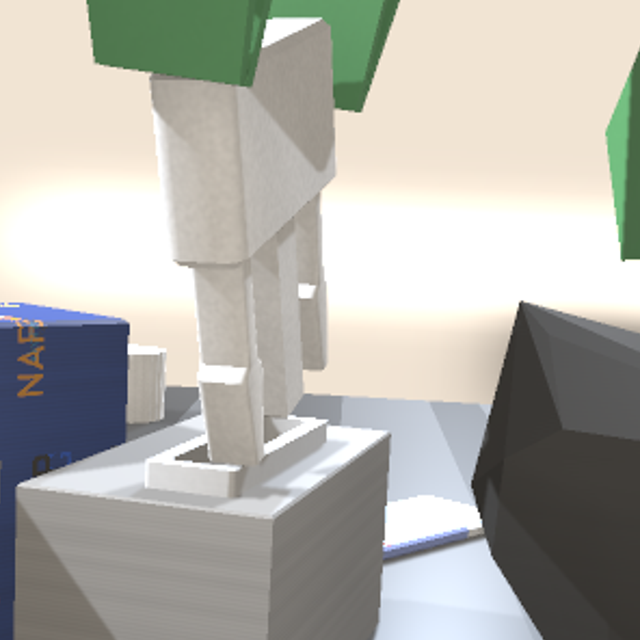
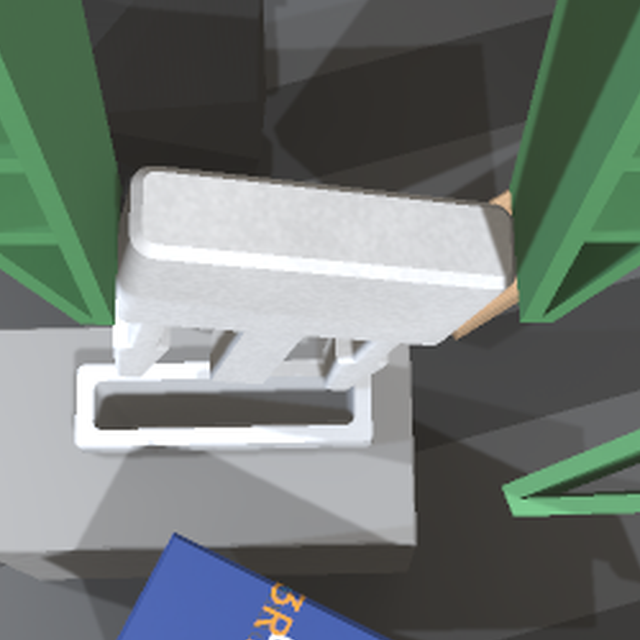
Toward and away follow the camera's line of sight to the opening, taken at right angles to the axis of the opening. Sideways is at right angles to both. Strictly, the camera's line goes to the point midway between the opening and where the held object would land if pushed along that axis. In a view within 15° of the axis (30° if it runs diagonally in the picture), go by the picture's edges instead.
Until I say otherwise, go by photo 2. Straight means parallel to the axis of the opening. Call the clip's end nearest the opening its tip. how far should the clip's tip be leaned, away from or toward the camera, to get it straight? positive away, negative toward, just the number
-7°
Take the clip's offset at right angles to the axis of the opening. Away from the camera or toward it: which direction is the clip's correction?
Toward the camera.
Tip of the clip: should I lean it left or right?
Right.
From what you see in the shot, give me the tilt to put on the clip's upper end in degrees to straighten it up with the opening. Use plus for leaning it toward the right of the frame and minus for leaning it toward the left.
-16°
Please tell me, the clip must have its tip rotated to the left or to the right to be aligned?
To the right.
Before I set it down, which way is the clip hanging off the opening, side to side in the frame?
Right
